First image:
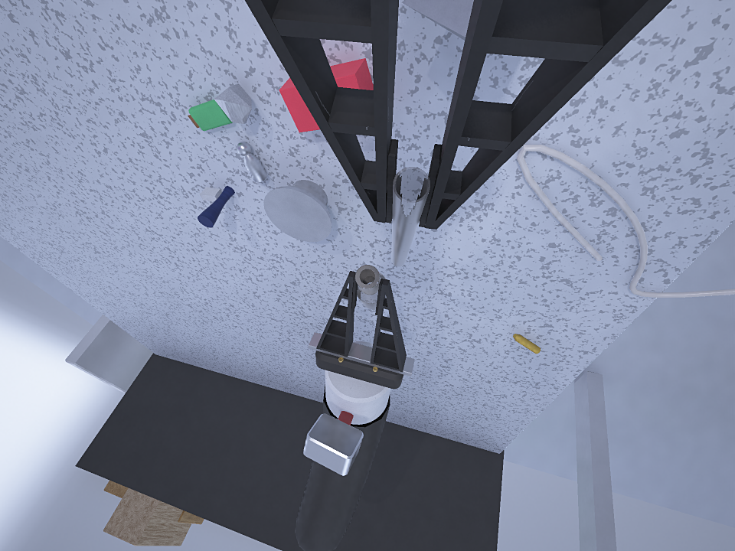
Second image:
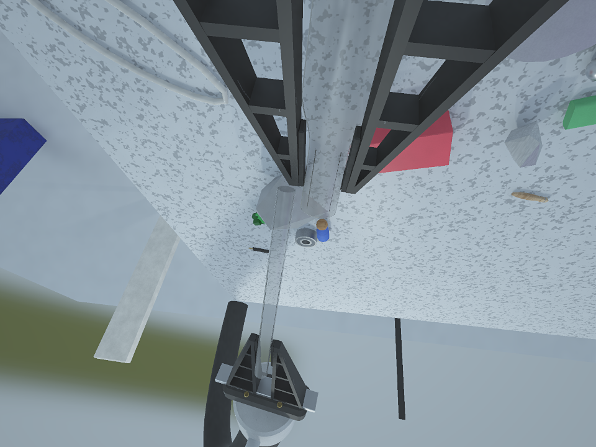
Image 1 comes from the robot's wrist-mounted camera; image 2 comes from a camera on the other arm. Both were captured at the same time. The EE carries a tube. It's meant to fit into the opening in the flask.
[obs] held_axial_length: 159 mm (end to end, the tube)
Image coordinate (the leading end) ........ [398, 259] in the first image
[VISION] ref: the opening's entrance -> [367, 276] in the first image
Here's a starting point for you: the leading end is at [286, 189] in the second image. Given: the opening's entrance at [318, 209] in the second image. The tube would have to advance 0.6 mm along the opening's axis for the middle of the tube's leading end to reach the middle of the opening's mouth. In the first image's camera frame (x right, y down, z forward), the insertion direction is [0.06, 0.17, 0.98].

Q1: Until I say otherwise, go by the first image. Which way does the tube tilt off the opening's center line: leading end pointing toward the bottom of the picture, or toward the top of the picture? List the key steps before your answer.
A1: Leading end at [398, 259]
50 mm back along its center line: [400, 248]
If it were straight, that would be at [400, 240]
The difference has a component of 7.3 px toward the bottom of the picture
At about 1.67 px/mm, that's 7.3 / 1.67 = 4.4 mm
Its back end leans asin(4.4 / 50) = 5° that way, so its leading end points toward the top of the picture
Final answer: up
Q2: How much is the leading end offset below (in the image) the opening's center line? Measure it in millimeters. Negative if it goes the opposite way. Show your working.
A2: Leading end at [398, 259], opening at [367, 276]
Gap along the axis ≈ 0.6 mm
Pushed straight in, it lands at [398, 259]
Its miss has a component of 16.4 px toward the top of the picture
Scale that way ≈ 1.36 px/mm
Offset = 16.4 / 1.36 = 12.1 mm
Final answer: -12.1
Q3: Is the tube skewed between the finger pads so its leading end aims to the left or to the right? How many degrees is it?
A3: 1° left
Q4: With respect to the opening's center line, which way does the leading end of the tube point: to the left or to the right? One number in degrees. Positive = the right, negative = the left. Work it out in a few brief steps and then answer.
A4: Leading end at [398, 259]
50 mm back along its center line: [400, 248]
If it were straight, that would be at [400, 240]
The difference has a component of 0.1 px to the left
At about 1.73 px/mm, that's 0.1 / 1.73 = 0.1 mm
Its back end leans asin(0.1 / 50) = 0° that way
Final answer: 0
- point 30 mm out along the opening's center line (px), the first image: [364, 268]
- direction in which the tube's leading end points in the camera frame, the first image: [0.06, 0.09, 0.99]
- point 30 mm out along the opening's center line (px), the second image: [309, 256]
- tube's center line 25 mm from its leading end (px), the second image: [281, 228]
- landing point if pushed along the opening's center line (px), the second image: [286, 188]
